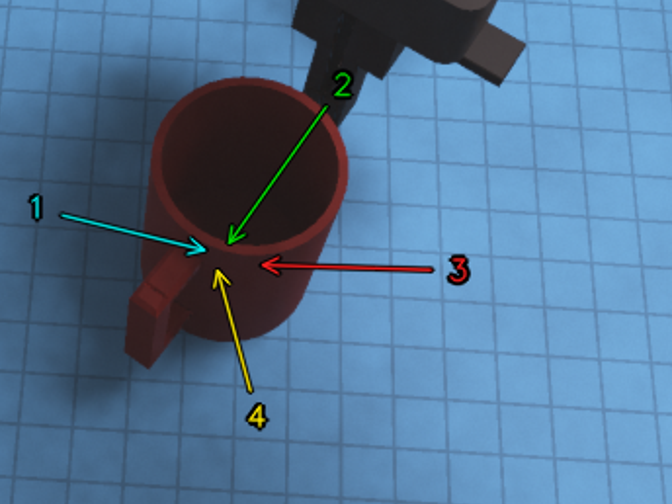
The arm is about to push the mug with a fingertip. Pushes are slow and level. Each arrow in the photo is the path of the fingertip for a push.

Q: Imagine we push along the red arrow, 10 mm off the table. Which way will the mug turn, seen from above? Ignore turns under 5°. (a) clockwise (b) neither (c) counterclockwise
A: b
